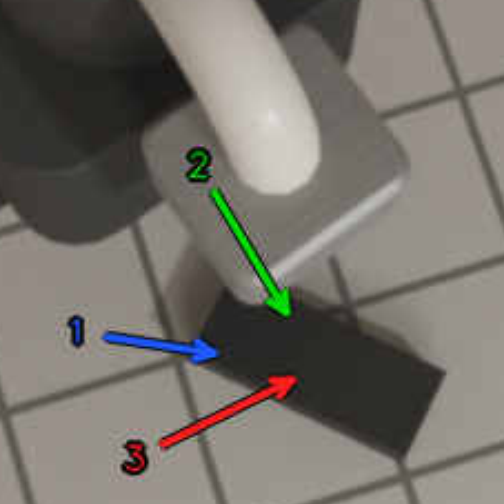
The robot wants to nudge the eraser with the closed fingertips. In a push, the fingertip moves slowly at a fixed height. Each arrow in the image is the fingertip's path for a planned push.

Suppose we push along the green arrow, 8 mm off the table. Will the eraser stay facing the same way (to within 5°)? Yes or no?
No
